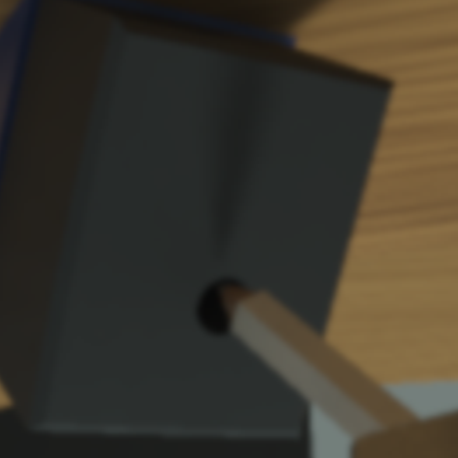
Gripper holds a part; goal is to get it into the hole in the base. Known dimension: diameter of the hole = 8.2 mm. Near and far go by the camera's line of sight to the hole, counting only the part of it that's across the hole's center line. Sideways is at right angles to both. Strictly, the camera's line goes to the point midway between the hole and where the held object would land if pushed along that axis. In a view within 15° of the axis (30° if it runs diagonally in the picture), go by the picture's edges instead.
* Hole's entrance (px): (224, 306)
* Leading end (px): (221, 286)
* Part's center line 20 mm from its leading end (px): (297, 352)
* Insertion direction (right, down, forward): [-0.55, -0.38, 0.74]
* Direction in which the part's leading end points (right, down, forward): [-0.58, -0.43, 0.69]
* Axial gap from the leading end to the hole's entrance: 1.8 mm
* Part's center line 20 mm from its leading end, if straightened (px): (291, 342)
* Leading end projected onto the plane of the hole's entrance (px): (215, 282)
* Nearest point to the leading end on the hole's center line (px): (229, 311)
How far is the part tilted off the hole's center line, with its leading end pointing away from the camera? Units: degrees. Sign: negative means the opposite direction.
-4
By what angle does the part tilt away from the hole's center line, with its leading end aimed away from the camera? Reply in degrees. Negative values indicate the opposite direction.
-4
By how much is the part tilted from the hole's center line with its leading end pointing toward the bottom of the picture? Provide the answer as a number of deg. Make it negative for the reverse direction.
-1
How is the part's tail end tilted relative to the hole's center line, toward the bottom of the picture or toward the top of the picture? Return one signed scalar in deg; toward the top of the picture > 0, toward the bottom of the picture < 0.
-1
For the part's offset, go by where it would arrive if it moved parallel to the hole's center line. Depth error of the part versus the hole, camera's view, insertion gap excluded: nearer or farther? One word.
nearer
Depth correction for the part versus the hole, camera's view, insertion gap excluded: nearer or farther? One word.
farther
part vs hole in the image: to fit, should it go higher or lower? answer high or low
low
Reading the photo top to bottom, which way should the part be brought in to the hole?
Toward the bottom
